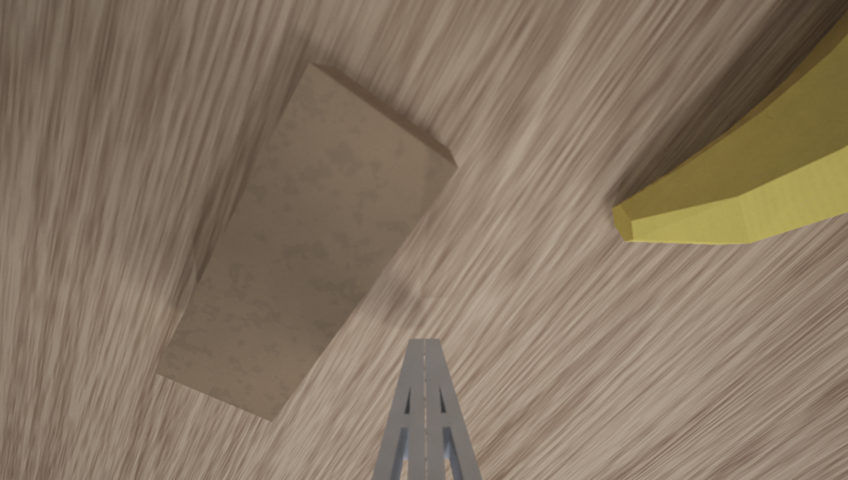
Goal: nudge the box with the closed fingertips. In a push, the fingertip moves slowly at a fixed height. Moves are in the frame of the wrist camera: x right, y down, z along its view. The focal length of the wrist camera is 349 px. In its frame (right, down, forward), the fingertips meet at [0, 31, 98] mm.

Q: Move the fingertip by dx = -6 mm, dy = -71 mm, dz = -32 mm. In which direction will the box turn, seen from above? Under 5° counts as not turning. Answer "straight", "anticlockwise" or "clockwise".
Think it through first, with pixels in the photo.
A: The push goes from [424, 349] to [391, 24].
In the photo, it goes mostly up.
The center of mass is at [300, 262].
The push's line passes right of the center of mass.
Pushing up, right of the center of mass, turns it counterclockwise.
Answer: anticlockwise
